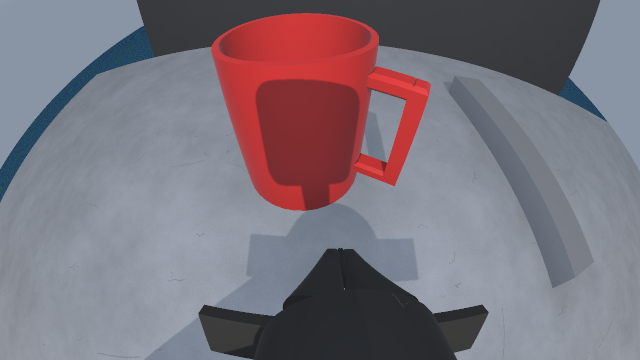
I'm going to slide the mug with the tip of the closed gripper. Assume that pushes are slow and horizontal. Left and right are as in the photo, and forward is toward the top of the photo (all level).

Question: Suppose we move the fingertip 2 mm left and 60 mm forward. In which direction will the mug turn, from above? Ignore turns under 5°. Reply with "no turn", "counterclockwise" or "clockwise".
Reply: counterclockwise

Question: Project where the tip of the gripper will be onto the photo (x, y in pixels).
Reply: (333, 169)

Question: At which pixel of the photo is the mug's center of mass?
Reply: (308, 121)
